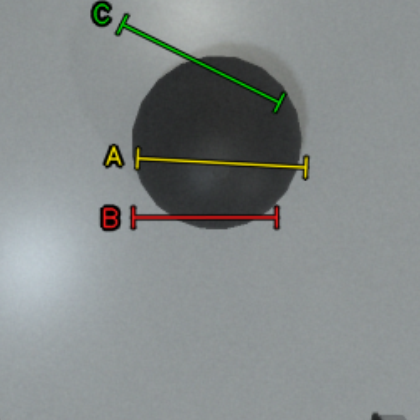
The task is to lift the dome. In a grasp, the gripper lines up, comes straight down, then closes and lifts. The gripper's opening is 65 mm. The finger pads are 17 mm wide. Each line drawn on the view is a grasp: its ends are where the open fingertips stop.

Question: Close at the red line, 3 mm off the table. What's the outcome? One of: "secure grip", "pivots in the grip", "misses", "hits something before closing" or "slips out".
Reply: slips out
